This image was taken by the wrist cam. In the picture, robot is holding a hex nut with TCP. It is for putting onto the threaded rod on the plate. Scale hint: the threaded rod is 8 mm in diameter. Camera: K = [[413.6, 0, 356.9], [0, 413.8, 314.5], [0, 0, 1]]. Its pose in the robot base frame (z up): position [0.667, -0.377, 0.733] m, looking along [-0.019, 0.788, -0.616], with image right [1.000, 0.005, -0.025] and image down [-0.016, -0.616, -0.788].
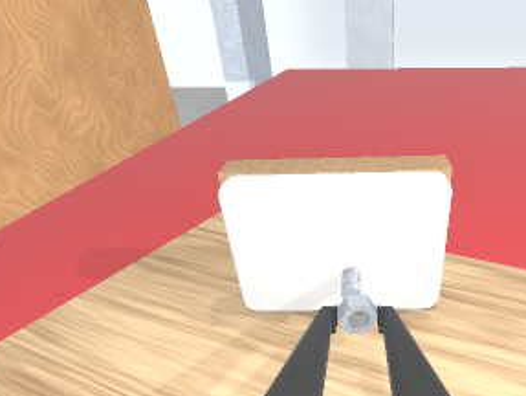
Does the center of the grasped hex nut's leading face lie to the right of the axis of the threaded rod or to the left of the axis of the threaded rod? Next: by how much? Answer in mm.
1.9 mm right
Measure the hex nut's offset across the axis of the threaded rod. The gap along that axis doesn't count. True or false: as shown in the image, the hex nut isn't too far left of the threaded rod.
True
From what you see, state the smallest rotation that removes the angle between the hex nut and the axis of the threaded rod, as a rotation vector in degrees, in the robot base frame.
[-3, 0, -11]
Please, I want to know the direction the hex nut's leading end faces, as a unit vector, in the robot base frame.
[-0.20, 0.98, 0.05]
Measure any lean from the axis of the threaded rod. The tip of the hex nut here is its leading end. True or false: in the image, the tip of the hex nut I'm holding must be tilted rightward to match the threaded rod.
True
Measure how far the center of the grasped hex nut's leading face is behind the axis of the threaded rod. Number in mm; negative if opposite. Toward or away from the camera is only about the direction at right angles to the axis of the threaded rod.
0.7
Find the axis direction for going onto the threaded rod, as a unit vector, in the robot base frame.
[0.00, 1.00, 0.00]
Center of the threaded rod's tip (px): (350, 295)
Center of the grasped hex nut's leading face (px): (355, 308)
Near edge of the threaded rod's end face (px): (350, 286)
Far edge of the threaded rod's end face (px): (350, 303)
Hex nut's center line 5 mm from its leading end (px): (358, 316)
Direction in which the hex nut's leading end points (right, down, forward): [-0.19, -0.64, 0.74]
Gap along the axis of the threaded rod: 7.3 mm
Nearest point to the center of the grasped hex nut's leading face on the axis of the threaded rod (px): (350, 306)
